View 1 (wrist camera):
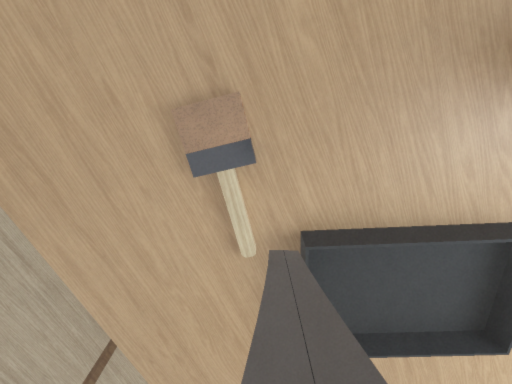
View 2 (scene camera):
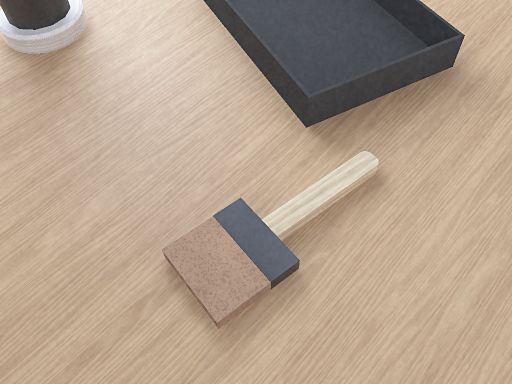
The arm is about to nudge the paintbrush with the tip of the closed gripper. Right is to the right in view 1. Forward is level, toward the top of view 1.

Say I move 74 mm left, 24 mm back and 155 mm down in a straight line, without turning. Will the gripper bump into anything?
No
